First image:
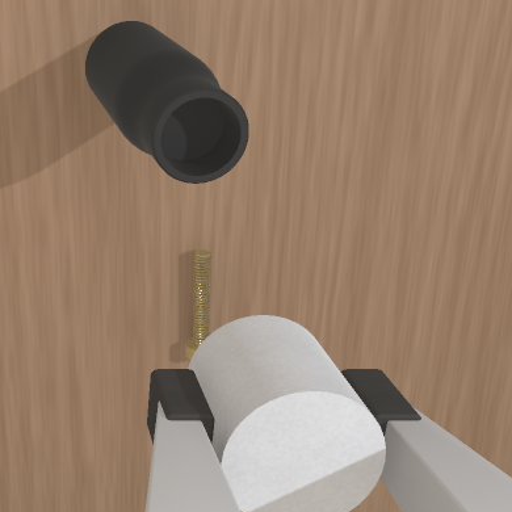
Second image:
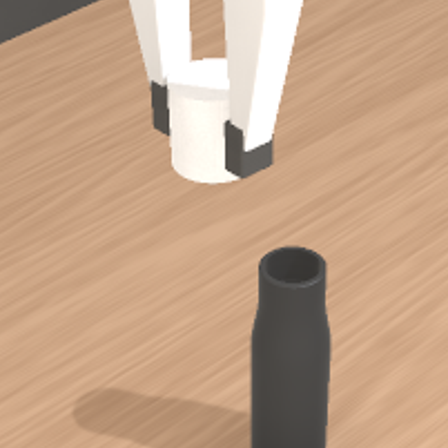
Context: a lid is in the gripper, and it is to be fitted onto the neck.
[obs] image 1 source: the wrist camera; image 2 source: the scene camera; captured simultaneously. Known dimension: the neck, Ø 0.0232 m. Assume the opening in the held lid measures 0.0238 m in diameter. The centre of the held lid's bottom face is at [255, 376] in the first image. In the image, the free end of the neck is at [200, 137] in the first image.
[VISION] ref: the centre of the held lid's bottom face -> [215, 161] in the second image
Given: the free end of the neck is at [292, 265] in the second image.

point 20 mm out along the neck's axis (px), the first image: [226, 162]
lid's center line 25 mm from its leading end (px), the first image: [298, 453]
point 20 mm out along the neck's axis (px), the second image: [294, 217]
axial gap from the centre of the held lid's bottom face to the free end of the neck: 55.1 mm
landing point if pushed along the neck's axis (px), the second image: [218, 302]
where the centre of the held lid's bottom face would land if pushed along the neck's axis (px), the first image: [182, 261]
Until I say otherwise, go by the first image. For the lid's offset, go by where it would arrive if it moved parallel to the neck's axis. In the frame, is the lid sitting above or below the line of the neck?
Below
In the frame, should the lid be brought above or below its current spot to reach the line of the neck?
Above
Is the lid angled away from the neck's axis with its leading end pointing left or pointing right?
right
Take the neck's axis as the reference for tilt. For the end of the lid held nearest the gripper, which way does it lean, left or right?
left
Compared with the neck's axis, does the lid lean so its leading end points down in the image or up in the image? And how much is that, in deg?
down, 1 degree
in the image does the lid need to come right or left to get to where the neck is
right
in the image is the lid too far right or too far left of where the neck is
too far left
